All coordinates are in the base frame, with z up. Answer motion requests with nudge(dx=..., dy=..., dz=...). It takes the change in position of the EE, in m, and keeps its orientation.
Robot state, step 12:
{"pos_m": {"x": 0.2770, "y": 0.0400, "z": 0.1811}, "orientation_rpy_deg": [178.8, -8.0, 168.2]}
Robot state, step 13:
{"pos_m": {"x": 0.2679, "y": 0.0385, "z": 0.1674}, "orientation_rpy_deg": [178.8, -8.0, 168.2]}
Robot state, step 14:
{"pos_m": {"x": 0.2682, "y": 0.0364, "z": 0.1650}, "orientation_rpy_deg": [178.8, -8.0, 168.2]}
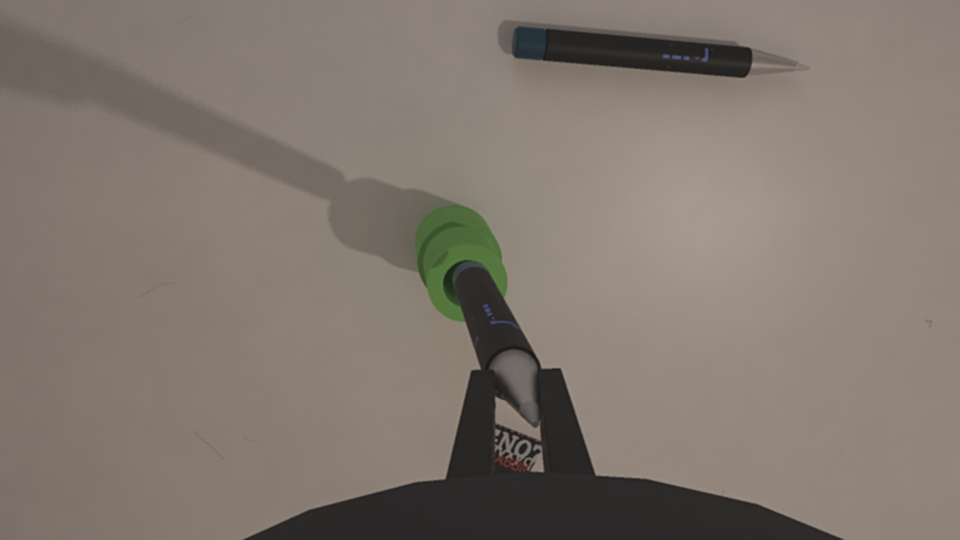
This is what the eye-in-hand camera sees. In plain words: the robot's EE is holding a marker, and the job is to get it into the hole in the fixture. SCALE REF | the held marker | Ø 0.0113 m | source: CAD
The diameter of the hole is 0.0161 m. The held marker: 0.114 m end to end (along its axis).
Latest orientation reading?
[178.8, -8.0, 168.2]

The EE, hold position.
nudge(dx=0.0000, dy=0.0000, dz=0.0000)

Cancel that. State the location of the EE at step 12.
{"x": 0.2770, "y": 0.0400, "z": 0.1811}
